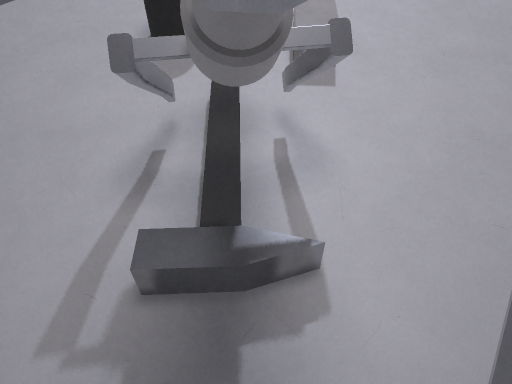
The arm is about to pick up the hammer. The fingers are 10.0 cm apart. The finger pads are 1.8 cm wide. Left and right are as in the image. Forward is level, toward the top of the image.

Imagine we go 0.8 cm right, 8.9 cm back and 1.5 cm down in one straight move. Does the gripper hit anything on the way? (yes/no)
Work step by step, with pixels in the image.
Path of the gripper's tip: (229, 86) to (235, 164)
Height above the table: 3.6 cm to 2.1 cm
Nothing is in the way.
Answer: no
